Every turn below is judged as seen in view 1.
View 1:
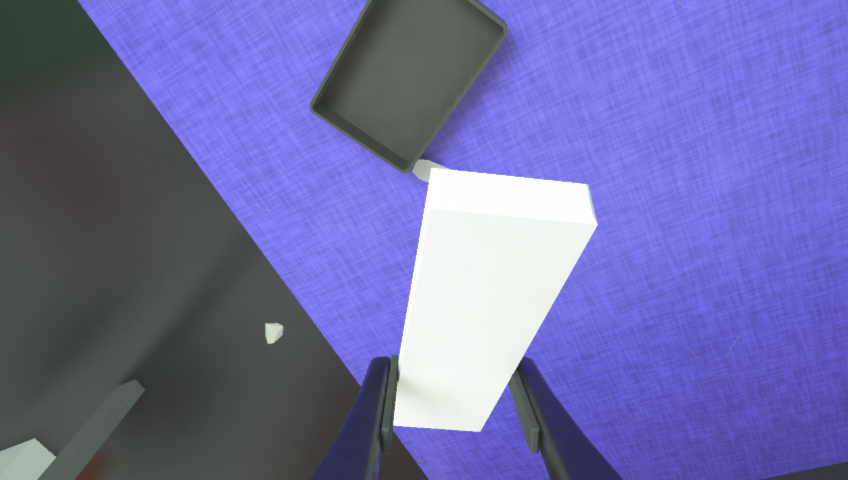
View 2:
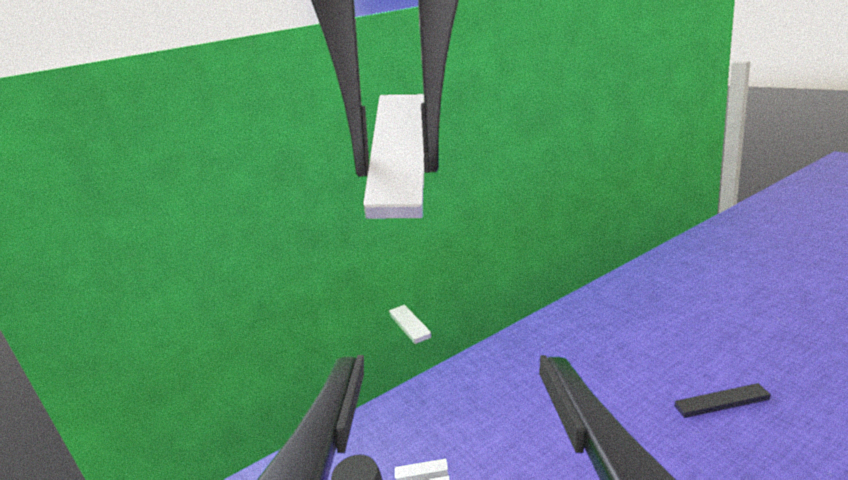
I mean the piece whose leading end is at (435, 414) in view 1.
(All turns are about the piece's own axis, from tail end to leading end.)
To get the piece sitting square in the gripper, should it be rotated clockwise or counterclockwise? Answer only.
counterclockwise
